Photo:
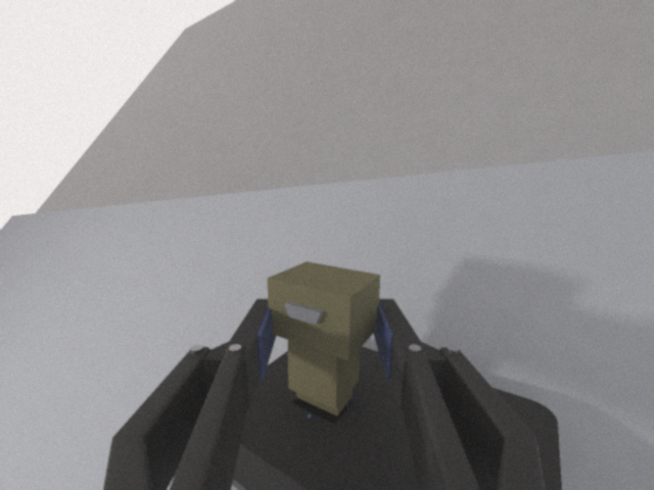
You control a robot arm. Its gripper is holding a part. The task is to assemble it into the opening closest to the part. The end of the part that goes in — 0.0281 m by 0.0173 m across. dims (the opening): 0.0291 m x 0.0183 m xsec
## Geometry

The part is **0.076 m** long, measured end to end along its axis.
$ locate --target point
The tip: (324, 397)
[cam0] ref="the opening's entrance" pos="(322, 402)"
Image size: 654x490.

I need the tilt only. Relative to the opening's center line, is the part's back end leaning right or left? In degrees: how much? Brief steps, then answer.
Tip at (324, 397)
50 mm back along its center line: (324, 320)
If it were straight, that would be at (321, 319)
The difference has a component of 3.4 px right
At about 1.8 px/mm, that's 3.4 / 1.8 = 1.9 mm
Its back end leans asin(1.9 / 50) = 2° that way, so its tip points left
Answer: 2° right
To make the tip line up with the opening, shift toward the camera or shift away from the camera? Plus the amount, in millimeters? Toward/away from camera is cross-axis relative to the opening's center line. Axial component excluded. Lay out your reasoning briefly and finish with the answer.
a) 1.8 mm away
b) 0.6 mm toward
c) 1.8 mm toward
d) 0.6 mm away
Tip at (324, 397), opening at (322, 402)
Gap along the axis ≈ 1.5 mm
Pushed straight in, it lands at (324, 399)
Its miss has a component of 2.2 px away from the camera
Scale that way ≈ 1.21 px/mm
Offset = 2.2 / 1.21 = 1.8 mm
Answer: c
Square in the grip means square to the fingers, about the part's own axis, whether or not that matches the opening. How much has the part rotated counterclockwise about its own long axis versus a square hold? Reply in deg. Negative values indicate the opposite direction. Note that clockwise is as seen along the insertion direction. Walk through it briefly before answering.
Across its tip, its midline runs from (305, 389) to (344, 406)
Square in the fingers, that would run from (301, 397) to (346, 397)
So it's rolled about 31° clockwise
Answer: -31
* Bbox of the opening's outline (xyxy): [293, 384, 351, 422]
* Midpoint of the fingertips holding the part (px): (325, 316)
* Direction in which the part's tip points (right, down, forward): [0.00, 0.97, 0.23]
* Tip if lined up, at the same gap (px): (322, 399)
